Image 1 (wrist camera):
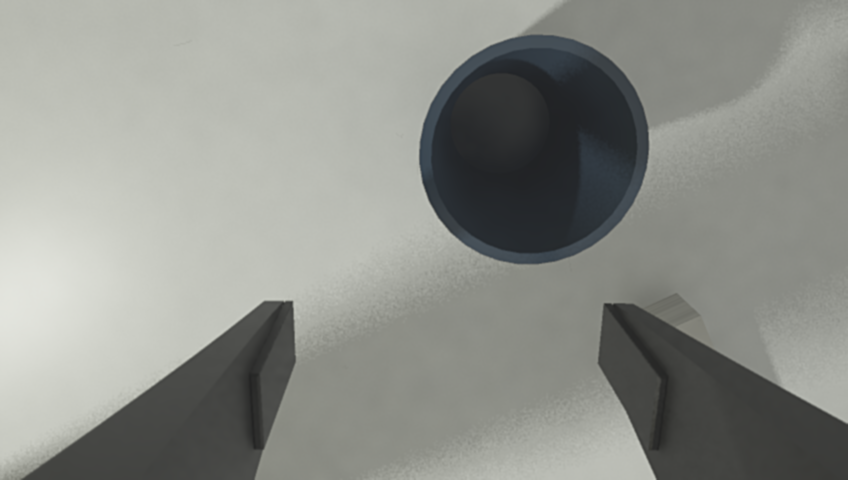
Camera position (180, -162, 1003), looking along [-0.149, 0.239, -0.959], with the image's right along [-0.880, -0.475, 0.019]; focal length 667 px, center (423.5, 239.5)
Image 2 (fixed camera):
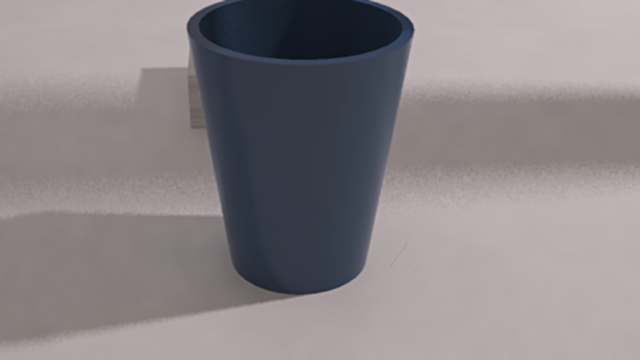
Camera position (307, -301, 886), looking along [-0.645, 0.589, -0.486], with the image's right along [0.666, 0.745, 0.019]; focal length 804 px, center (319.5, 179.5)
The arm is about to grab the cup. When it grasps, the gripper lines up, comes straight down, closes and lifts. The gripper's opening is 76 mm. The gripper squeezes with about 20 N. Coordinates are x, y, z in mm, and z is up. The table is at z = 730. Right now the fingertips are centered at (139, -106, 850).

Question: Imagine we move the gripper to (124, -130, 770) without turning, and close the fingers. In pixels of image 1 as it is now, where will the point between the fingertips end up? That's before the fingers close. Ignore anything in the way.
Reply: (506, 202)

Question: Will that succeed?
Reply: Yes.

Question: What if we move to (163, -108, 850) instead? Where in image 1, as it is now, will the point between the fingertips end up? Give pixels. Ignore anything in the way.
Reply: (366, 283)

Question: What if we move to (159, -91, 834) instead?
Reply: (356, 321)

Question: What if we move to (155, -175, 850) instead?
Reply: (536, 45)

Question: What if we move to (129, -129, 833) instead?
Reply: (521, 251)
